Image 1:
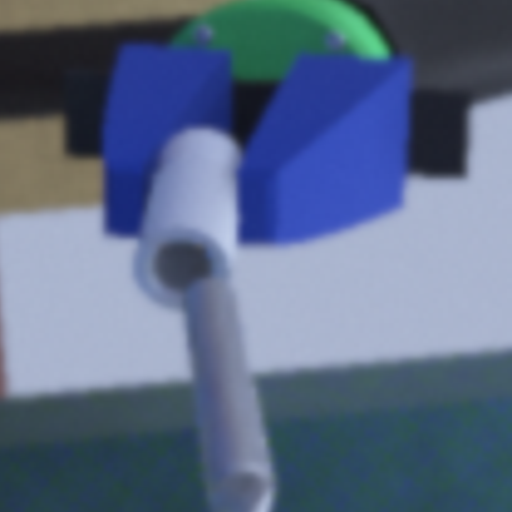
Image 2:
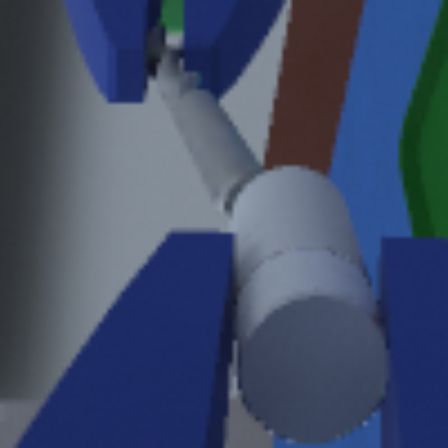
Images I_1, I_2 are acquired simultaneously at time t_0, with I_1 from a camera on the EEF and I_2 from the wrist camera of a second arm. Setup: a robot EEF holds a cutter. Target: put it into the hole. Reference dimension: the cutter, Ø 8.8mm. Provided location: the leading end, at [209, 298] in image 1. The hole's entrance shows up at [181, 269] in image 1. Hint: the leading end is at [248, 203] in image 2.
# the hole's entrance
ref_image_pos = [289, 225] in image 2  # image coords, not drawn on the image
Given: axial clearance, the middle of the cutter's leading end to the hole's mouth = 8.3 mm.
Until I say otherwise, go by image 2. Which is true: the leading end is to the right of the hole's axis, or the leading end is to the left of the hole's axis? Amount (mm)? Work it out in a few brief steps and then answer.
Leading end at [248, 203], hole at [289, 225]
Gap along the axis ≈ 8.3 mm
Pushed straight in, it lands at [250, 226]
Its miss has a component of 38.6 px to the left
Scale that way ≈ 7.33 px/mm
Offset = 38.6 / 7.33 = 5.3 mm
So: Left, 5.3 mm
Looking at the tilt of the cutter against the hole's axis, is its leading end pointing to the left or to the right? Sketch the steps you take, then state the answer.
Leading end at [248, 203]
50 mm back along its center line: [192, 105]
If it were straight, that would be at [239, 102]
The difference has a component of 47.2 px to the left
At about 5.37 px/mm, that's 47.2 / 5.37 = 8.8 mm
Its back end leans asin(8.8 / 50) = 10° that way, so its leading end points to the right
So: Right
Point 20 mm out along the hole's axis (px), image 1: [167, 339]
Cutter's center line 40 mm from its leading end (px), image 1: [236, 463]
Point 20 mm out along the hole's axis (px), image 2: [280, 173]
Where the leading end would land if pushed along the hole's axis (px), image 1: [213, 270]
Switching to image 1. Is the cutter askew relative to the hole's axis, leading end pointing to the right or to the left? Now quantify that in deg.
Left, 10°
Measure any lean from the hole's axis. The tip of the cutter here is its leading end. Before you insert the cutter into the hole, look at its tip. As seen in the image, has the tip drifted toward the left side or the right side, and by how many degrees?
The left side, 10 degrees
